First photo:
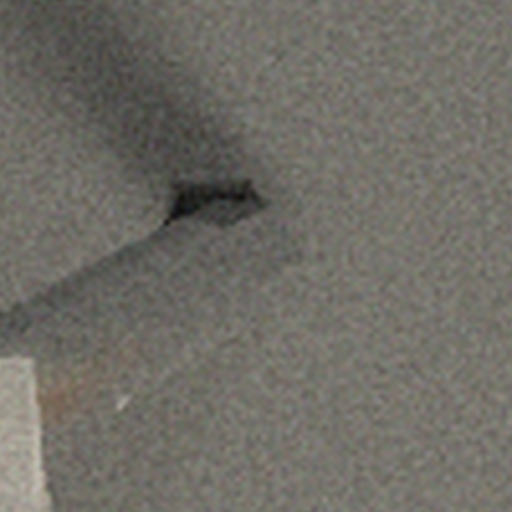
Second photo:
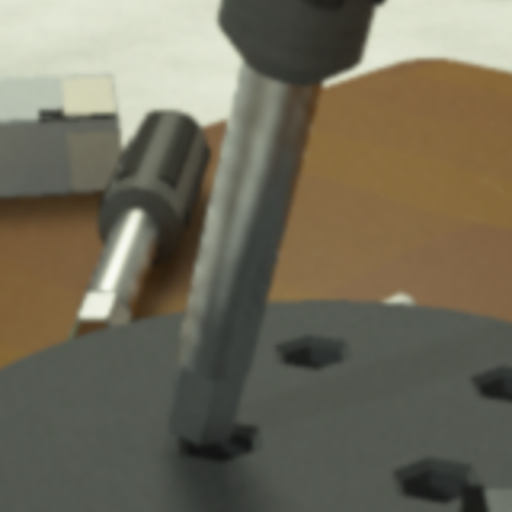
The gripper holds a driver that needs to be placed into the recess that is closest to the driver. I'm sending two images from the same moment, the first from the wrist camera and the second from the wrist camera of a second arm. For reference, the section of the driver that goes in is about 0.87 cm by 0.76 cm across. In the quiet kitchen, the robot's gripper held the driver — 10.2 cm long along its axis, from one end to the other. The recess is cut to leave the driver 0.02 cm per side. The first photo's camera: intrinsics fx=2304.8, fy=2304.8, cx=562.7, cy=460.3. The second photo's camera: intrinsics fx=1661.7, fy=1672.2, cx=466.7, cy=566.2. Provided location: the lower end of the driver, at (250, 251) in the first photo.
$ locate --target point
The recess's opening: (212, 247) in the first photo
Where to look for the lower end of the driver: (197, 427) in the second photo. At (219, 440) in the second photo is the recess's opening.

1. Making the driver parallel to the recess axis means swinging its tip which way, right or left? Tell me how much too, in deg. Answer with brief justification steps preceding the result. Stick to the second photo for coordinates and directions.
Tip at (197, 427)
50 mm back along its center line: (289, 42)
If it were straight, that would be at (162, 1)
The difference has a component of 121.6 px right
At about 9.65 px/mm, that's 121.6 / 9.65 = 12.6 mm
Its rear end leans asin(12.6 / 50) = 15° that way, so its tip points left
Answer: Right, 15 degrees
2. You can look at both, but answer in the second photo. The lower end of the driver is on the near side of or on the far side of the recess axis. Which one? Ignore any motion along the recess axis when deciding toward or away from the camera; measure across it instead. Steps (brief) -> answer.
The second photo: tip at (197, 427), recess at (219, 440)
The first photo: tip at (250, 251), recess at (212, 247)
Let g be the gap along the axis, d the offset away from the second photo's camera, and s the offset to the right in the second photo
s ≈ -2.5 mm
In the second photo it looks 1.8 mm out along the axis: 0.89 g + 0.46 d = 1.8
In the first photo it looks 2.7 mm across the axis (right is positive): 0.76 d - 0.65 s = 2.7
Solving: g = 1.3 mm, d = 1.4 mm
Answer: Far side
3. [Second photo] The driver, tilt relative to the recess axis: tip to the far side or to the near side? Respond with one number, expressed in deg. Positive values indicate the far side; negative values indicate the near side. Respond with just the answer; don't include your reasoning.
11
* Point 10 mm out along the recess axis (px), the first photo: (201, 281)
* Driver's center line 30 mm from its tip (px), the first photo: (71, 351)
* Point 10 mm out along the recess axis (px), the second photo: (214, 364)
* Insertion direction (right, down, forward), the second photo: [-0.01, 0.85, 0.52]
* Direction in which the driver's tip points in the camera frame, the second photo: [-0.29, 0.74, 0.61]
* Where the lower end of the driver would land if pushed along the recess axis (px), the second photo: (198, 436)
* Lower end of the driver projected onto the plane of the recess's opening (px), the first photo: (252, 247)
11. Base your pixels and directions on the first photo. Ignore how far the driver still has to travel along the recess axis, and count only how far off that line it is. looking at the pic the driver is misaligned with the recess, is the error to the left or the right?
to the right
